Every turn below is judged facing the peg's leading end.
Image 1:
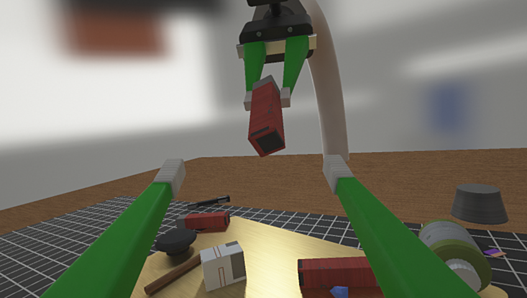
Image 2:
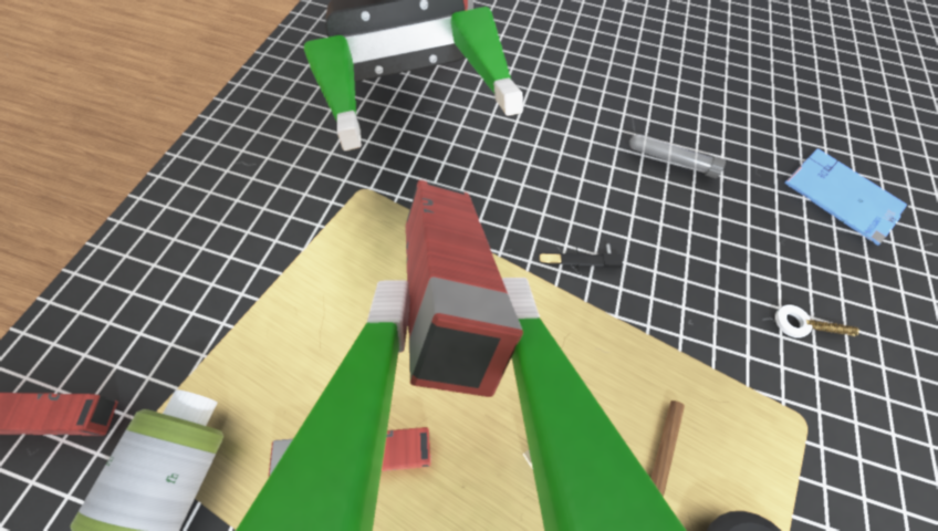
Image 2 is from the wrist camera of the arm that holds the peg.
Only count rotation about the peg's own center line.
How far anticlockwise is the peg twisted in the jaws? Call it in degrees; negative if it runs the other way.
19
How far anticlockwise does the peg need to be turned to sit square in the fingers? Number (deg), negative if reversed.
-19
